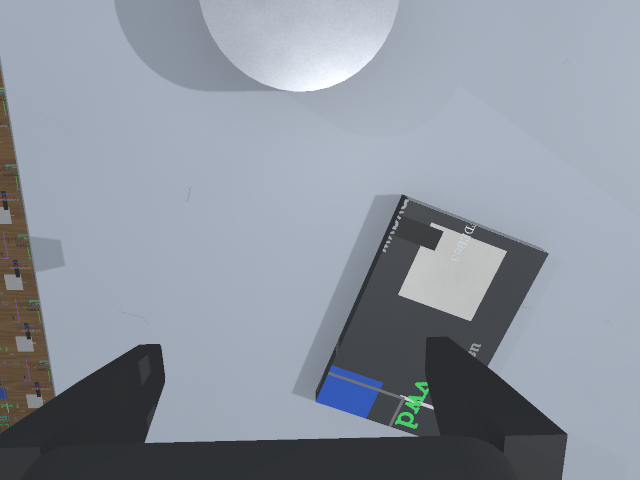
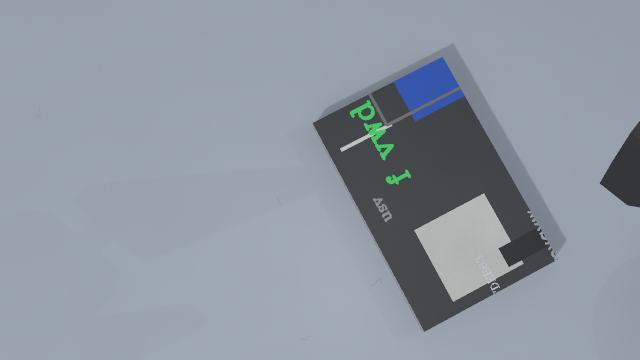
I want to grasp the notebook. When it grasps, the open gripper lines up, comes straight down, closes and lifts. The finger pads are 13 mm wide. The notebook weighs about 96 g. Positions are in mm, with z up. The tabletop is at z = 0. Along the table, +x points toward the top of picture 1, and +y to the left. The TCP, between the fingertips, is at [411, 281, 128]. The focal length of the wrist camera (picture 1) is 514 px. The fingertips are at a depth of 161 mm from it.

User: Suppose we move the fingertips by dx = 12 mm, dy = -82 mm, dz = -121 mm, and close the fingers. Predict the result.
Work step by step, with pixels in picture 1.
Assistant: Open fingertips: [380, 223] and [535, 219]
Their height above the table: 7 mm
Way in: clear.
The fingers overlap it by 4 mm from their tips.
They meet a corner or a slope.
That's too steep for friction to hold.
Answer: It slips out as the fingers close.

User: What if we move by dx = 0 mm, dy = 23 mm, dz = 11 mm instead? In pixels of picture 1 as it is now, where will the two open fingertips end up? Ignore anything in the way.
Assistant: [74, 380] and [353, 373]
